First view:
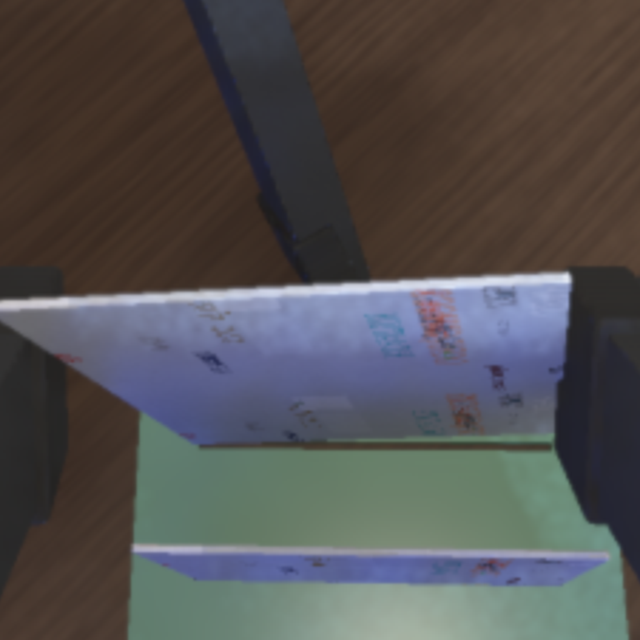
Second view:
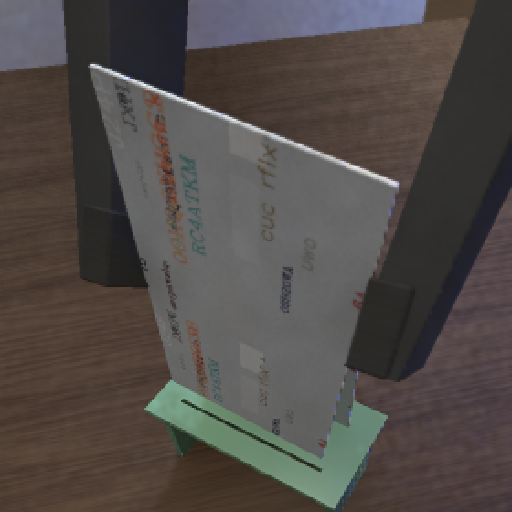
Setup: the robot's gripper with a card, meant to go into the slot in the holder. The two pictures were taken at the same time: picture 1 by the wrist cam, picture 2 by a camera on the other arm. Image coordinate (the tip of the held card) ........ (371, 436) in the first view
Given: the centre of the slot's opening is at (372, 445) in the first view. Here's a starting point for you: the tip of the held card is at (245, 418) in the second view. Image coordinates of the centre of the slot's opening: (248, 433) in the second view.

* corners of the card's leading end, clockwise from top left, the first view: (202, 438), (547, 427), (548, 434), (202, 444)
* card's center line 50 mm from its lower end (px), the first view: (323, 369)
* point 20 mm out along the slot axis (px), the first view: (369, 424)
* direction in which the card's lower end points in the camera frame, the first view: [0.19, 0.43, 0.88]
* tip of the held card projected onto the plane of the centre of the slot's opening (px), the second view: (248, 433)
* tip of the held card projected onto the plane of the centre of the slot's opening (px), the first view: (372, 445)

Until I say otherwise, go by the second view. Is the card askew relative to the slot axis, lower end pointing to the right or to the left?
left

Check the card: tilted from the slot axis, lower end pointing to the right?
no

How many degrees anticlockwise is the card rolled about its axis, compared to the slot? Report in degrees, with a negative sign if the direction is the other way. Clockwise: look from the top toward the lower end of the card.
+1.2

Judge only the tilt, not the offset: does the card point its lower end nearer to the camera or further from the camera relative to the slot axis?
further

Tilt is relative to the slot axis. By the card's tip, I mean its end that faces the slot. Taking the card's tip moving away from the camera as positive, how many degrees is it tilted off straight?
3.3°
